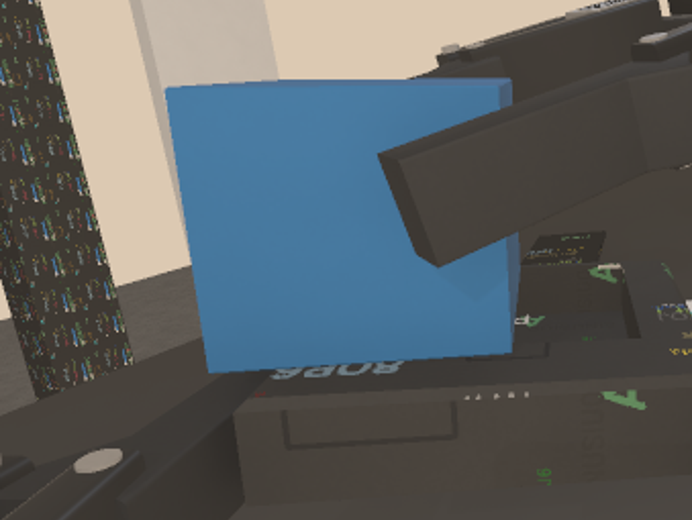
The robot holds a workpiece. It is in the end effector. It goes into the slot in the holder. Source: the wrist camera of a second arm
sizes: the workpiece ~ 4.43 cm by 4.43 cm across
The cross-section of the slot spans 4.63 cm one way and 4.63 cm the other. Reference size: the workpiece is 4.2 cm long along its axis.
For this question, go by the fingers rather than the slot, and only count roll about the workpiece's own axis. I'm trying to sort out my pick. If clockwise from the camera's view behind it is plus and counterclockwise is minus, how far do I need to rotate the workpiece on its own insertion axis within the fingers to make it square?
-30°
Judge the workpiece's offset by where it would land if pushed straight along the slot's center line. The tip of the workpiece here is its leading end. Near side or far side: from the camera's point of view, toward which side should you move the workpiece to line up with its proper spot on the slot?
Far side
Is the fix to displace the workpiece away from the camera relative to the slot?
Yes
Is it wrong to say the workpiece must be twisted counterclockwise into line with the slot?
Yes
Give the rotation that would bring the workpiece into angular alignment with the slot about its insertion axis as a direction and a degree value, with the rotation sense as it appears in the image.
clockwise 2 deg
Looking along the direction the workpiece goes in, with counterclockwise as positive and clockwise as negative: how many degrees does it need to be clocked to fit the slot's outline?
-2°
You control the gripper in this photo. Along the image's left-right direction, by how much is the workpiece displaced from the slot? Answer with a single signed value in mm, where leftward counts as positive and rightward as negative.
+22.4 mm
